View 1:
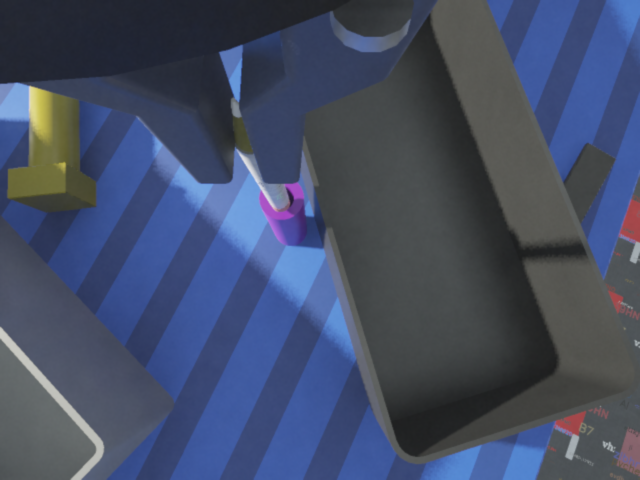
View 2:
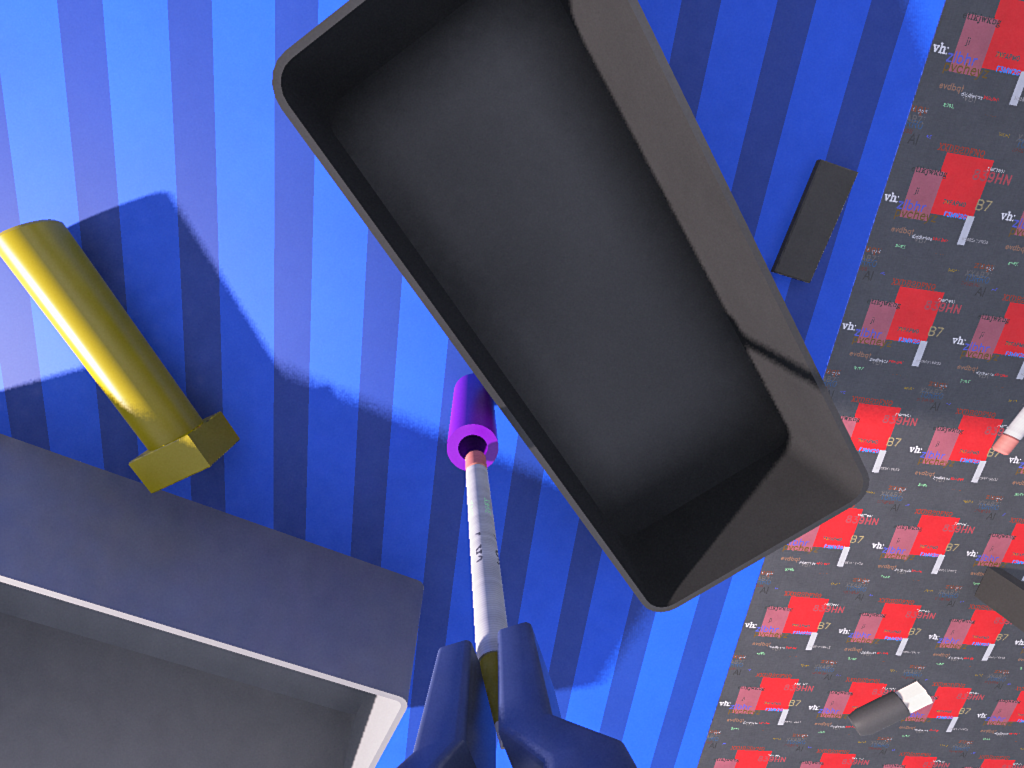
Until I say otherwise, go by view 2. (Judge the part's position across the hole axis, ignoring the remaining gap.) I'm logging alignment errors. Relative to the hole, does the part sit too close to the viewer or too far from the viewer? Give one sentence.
It sits too far from the viewer.
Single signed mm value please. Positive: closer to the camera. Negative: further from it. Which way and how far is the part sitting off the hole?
-3
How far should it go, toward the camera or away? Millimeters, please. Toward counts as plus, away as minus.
+3 mm
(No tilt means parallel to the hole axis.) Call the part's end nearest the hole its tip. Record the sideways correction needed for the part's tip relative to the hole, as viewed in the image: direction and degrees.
Right, 3°
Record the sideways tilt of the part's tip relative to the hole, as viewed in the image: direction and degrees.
Left, 3°
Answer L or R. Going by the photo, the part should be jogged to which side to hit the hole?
L
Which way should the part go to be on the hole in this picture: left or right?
left
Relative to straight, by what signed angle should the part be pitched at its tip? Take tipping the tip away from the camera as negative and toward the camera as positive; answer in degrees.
-6°
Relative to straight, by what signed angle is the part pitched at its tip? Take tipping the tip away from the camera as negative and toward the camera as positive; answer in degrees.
+6°
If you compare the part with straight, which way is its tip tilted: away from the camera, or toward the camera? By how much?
Toward the camera, 6 degrees
